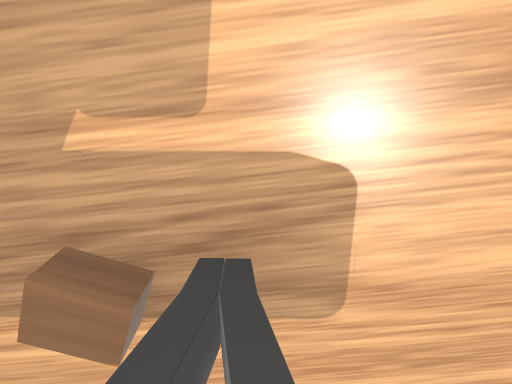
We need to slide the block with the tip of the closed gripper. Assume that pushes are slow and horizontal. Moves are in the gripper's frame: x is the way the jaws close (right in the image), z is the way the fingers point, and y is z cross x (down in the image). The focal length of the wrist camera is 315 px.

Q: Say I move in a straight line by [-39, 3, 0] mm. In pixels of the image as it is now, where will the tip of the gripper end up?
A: [106, 291]

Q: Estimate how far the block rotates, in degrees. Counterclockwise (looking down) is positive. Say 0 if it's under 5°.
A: 19

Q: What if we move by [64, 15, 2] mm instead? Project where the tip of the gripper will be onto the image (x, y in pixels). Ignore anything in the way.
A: [414, 319]
